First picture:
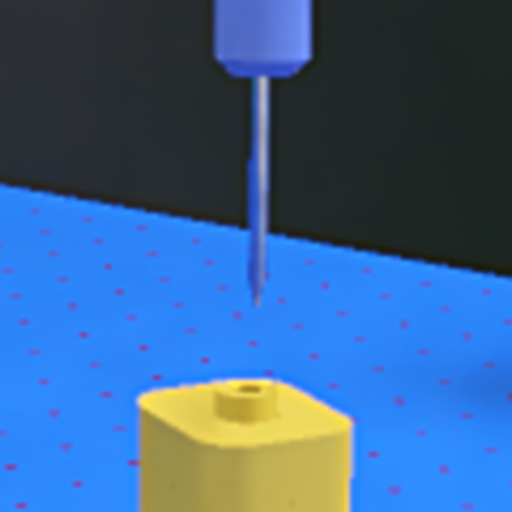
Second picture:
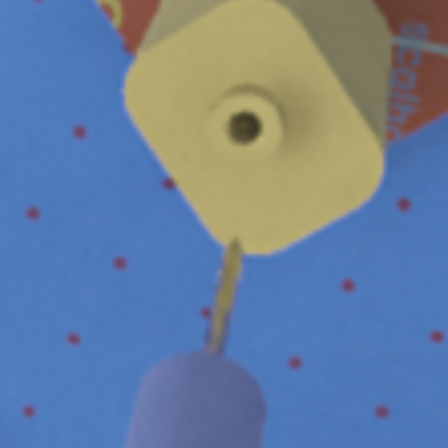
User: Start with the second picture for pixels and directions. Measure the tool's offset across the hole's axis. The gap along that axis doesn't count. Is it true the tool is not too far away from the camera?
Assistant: No
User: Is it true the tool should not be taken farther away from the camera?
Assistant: Yes
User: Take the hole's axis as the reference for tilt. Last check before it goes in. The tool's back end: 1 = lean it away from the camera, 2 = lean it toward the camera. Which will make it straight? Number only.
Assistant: 2
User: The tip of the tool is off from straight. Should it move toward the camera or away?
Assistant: away
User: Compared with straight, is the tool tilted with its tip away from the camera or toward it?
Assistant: It's tilted with its tip toward the camera.
